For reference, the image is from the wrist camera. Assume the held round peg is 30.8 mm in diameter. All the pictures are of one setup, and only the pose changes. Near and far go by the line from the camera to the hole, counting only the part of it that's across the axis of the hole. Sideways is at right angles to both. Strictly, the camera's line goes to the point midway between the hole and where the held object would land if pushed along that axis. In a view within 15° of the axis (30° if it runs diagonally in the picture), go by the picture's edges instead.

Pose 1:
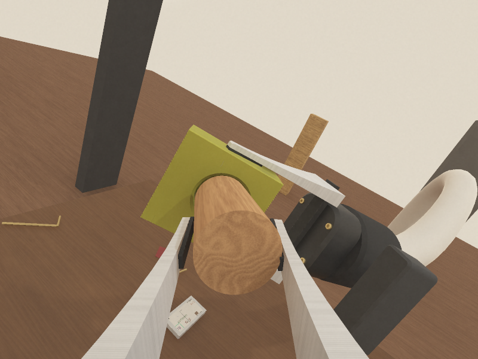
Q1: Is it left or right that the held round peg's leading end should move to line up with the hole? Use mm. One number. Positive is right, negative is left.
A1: -0.3

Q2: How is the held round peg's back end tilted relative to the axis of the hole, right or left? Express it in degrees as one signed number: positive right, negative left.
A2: 5
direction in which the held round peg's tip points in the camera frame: [-0.16, -0.18, 0.97]

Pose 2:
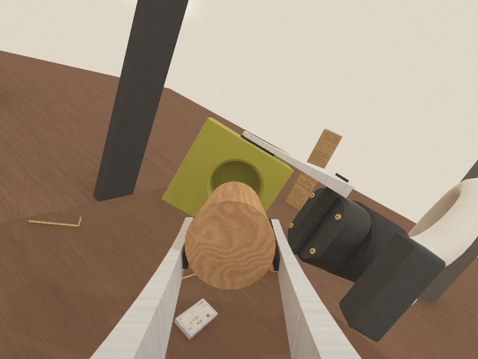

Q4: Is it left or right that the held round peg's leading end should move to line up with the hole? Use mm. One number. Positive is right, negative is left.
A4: 0.6

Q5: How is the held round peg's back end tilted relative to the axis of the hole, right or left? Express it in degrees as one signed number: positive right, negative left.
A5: -1
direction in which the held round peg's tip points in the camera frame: [0.00, -0.08, 1.00]

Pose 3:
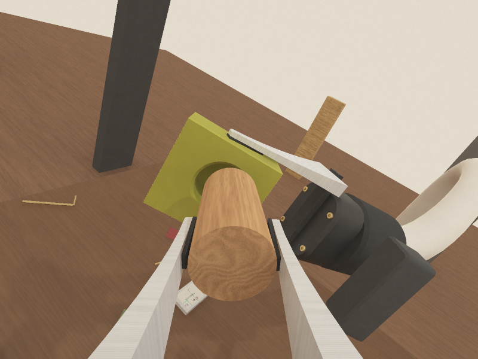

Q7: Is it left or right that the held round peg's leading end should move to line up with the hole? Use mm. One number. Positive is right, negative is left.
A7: -5.8

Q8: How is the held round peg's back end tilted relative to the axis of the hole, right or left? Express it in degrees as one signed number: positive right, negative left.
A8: 2
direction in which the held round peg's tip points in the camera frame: [-0.04, -0.32, 0.94]

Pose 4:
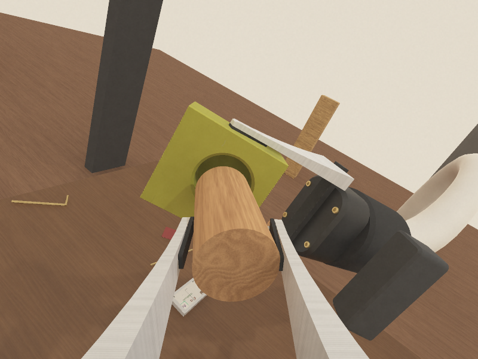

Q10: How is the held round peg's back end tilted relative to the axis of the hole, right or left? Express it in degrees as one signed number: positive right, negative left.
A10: 6
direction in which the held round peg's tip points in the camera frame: [-0.14, -0.35, 0.93]

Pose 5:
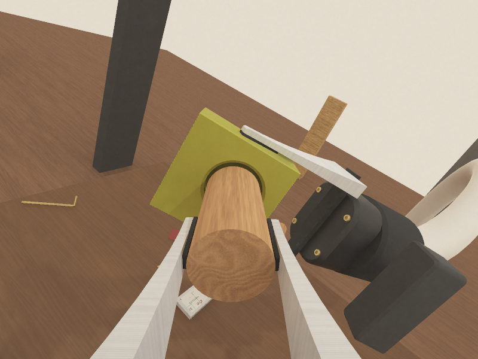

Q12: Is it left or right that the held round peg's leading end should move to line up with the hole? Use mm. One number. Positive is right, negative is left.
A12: 0.0

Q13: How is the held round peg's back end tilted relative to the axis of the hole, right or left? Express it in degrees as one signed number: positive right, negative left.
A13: 0
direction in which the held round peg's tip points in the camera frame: [-0.01, -0.35, 0.94]

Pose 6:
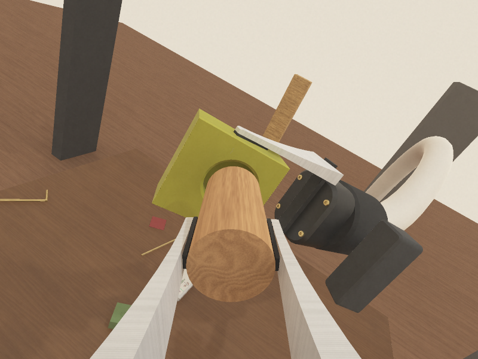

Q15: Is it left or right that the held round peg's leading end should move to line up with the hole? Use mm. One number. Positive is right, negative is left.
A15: -1.0

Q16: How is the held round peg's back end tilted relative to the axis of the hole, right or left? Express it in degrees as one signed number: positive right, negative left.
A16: -6
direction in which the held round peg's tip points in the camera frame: [-0.01, -0.35, 0.94]

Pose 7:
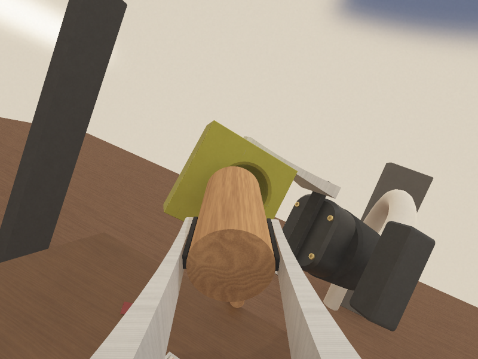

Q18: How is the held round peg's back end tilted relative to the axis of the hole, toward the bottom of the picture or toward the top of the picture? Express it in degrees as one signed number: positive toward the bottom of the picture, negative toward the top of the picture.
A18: 22
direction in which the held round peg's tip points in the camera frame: [-0.01, -0.35, 0.94]

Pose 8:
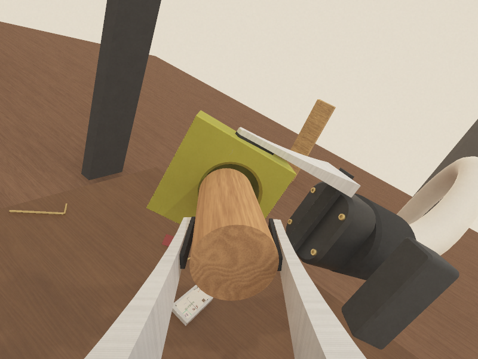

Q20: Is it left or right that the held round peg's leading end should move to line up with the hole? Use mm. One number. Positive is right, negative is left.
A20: 2.5

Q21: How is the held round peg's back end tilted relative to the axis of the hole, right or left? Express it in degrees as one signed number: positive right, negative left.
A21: 3
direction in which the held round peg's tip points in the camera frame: [-0.09, -0.31, 0.94]
